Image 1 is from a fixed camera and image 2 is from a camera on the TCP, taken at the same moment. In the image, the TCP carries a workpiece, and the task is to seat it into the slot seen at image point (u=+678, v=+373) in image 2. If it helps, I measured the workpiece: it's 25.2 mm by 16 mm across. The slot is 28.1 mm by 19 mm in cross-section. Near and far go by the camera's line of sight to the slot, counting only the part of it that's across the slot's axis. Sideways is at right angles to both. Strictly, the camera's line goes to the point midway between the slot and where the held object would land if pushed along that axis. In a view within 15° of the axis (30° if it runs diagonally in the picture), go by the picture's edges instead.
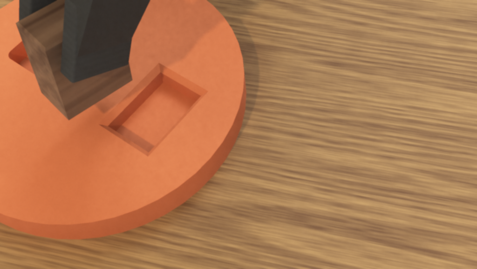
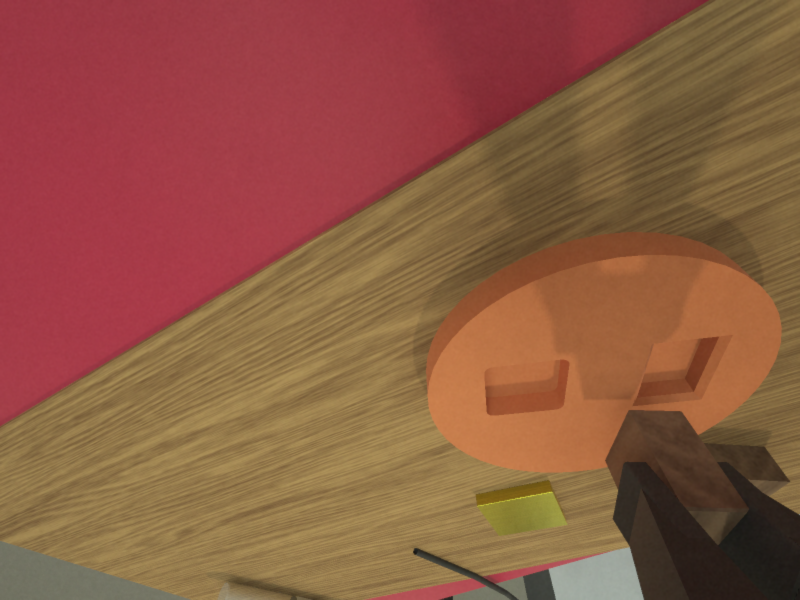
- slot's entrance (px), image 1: (153, 107)
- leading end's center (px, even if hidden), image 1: (87, 87)
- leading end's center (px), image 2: (640, 435)
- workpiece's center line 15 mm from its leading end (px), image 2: (663, 478)
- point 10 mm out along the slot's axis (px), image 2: (695, 399)
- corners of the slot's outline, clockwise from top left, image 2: (657, 347), (723, 340), (696, 396), (639, 402)
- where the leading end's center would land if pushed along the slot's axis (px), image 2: (623, 400)
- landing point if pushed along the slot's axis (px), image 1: (98, 111)

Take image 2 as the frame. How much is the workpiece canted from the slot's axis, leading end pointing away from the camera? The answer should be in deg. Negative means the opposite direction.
6

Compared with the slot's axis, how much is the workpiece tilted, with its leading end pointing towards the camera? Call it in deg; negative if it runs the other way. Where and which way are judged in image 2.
-6

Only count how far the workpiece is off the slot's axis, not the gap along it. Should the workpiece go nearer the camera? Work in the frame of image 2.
Yes

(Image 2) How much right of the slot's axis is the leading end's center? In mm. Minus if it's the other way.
-19.1

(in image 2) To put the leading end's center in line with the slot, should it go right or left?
right

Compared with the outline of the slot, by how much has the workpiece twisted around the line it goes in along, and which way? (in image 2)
Clockwise, 10°.

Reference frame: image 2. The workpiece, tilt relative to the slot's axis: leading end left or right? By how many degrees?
left, 3°

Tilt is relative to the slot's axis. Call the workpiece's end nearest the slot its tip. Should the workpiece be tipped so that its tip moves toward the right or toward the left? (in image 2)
Its tip should move toward the right.

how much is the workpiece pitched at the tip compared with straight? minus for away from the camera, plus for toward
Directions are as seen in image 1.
+4°
